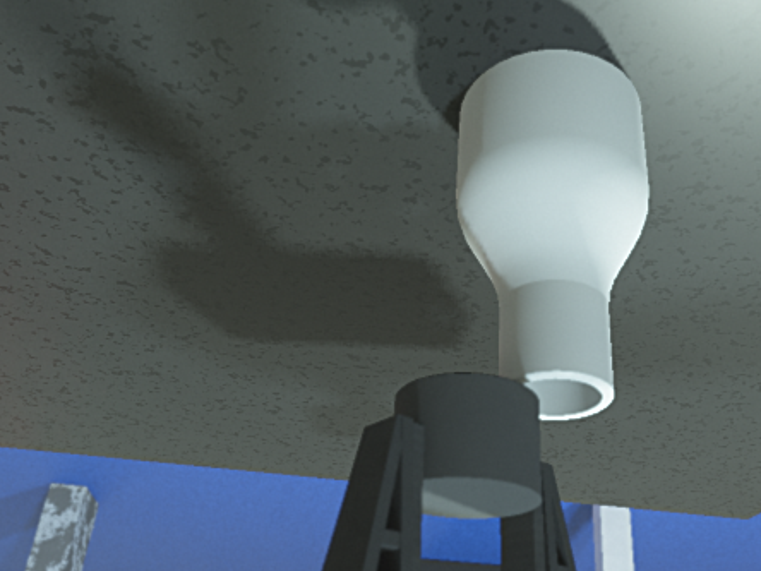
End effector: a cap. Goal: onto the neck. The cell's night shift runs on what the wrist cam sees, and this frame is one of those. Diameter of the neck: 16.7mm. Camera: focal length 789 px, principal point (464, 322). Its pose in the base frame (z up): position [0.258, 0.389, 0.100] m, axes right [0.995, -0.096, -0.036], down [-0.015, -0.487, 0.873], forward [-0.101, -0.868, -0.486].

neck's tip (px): (555, 398)
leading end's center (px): (467, 400)
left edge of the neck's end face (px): (498, 397)
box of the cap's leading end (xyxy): [394, 371, 539, 425]
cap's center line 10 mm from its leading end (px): (465, 469)
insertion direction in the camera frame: [0.04, -0.87, 0.49]
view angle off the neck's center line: 66°
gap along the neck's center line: 1.5 mm
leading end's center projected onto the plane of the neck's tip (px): (467, 391)
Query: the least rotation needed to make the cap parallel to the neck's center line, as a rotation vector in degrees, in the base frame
[-1, 0, 0]
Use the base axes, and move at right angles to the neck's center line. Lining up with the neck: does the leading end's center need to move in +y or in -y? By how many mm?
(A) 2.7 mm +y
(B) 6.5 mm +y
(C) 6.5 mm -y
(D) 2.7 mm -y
D
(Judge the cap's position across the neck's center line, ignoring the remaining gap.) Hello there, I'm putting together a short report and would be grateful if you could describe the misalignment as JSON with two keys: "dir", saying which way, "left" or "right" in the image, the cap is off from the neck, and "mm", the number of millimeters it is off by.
{"dir": "left", "mm": 12.6}
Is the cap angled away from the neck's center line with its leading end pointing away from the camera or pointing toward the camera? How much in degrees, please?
toward, 1°
